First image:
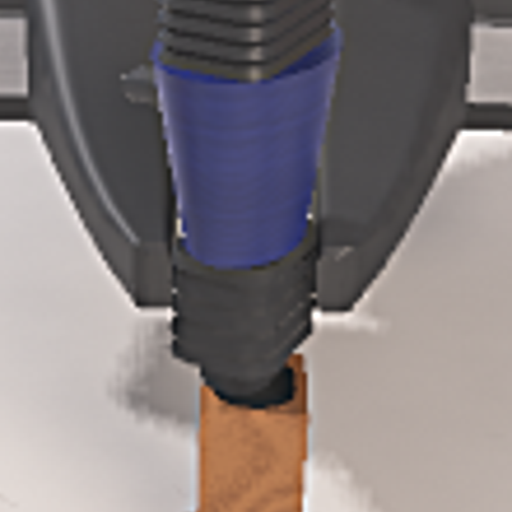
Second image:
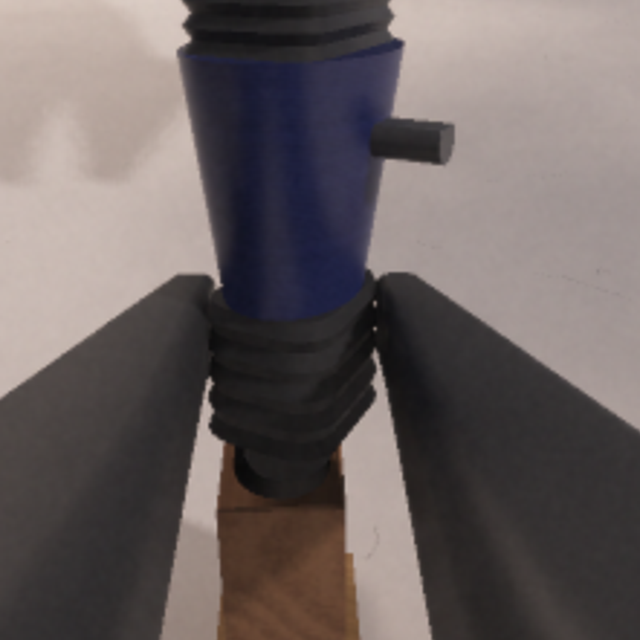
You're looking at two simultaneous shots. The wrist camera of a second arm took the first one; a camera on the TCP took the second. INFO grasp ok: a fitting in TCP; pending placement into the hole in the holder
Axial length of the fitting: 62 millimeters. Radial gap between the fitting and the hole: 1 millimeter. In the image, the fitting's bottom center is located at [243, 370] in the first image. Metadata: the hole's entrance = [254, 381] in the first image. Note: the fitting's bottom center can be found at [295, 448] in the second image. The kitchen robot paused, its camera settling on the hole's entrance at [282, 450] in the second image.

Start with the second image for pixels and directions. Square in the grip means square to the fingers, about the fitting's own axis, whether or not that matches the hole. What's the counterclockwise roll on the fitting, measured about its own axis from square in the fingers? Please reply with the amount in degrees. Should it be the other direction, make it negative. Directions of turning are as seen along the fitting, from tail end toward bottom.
-27
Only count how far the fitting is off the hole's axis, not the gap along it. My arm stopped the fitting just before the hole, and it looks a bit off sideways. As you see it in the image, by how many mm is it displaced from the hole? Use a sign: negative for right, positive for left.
-1.7 mm
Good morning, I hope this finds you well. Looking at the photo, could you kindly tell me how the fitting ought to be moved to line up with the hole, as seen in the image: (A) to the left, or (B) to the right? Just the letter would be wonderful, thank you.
A
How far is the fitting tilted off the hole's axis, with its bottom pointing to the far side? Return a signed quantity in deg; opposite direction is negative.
-6
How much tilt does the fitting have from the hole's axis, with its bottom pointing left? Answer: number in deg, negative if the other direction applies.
1
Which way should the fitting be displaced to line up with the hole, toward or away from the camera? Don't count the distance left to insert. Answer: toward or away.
away
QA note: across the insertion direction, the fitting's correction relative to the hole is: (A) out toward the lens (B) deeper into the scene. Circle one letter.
B
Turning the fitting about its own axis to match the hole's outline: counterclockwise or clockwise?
counterclockwise
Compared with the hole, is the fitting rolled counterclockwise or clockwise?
clockwise
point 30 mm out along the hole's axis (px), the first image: [263, 185]
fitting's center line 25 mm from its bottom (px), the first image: [245, 216]
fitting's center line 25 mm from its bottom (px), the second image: [294, 262]
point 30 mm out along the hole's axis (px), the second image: [274, 239]
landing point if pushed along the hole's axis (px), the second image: [295, 456]
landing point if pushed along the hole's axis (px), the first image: [242, 378]
